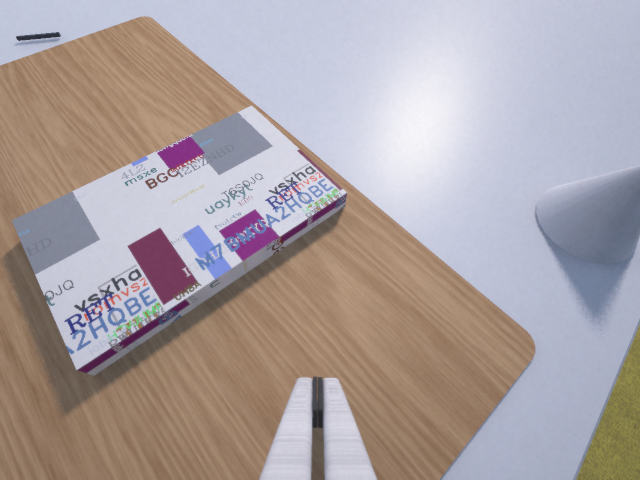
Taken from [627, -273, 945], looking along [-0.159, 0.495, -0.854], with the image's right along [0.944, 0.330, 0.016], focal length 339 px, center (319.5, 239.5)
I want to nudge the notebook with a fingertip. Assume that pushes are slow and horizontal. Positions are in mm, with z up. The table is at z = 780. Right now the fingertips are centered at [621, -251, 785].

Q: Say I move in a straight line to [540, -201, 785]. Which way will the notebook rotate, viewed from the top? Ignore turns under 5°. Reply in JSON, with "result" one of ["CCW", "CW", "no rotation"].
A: {"result": "no rotation"}
